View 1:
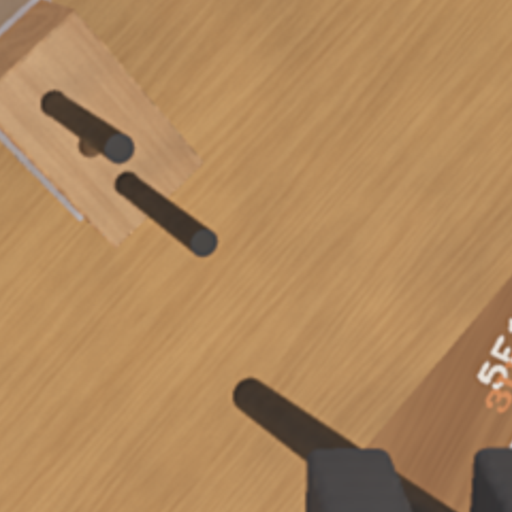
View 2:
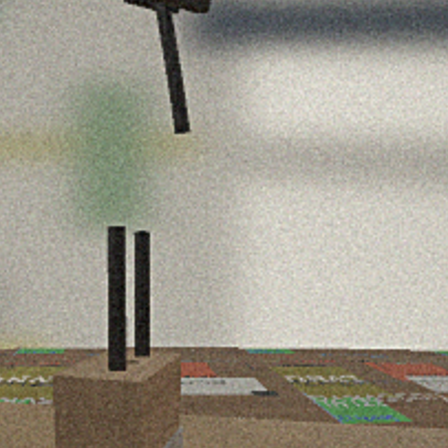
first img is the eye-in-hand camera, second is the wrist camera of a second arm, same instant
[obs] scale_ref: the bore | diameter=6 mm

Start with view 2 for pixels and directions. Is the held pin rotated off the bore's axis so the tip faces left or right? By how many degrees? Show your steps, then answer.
Tip at (182, 133)
30 mm back along its center line: (170, 53)
If it were straight, that would be at (180, 57)
The difference has a component of 10.2 px left
At about 2.83 px/mm, that's 10.2 / 2.83 = 3.6 mm
Its rear end leans asin(3.6 / 30) = 7° that way, so its tip points right
Final answer: Right, 7°

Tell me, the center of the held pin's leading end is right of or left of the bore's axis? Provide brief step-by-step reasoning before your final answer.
Tip at (182, 133), bore at (130, 362)
Gap along the axis ≈ 80.1 mm
Pushed straight in, it lands at (183, 355)
Its miss has a component of 52.6 px right
Scale that way ≈ 2.89 px/mm
Offset = 52.6 / 2.89 = 18.2 mm
Final answer: Right

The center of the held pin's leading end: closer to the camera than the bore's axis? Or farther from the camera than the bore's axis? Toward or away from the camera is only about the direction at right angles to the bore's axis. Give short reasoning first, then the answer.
View 2: tip at (182, 133), bore at (130, 362)
View 1: tip at (249, 395), bore at (91, 144)
Let g be the gap along the axis, d the offset away from view 2's camera, and s the offset to the right in view 2
s ≈ 18.2 mm
In view 2 it looks 81.0 mm out along the axis: 0.98 g + 0.19 d - 0.01 s = 81.0
In view 1 it looks 42.9 mm out along the axis: 0.37 g + 0.93 d + 0.08 s = 42.9
Solving: g = 80.4 mm, d = 12.6 mm
Final answer: Farther

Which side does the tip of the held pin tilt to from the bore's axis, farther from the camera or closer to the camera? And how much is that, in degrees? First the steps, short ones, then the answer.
Tip at (182, 133)
30 mm back along its center line: (170, 53)
If it were straight, that would be at (180, 57)
The difference has a component of 5.5 px closer to the camera
At about 1.04 px/mm, that's 5.5 / 1.04 = 5.3 mm
Its rear end leans asin(5.3 / 30) = 10° that way, so its tip points farther from the camera
Final answer: Farther, 10°
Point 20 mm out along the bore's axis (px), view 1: (120, 166)
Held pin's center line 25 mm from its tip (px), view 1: (316, 443)
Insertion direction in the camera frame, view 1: [-0.36, -0.24, 0.90]
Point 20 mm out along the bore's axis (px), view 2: (130, 302)
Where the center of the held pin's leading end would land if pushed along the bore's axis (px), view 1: (95, 240)
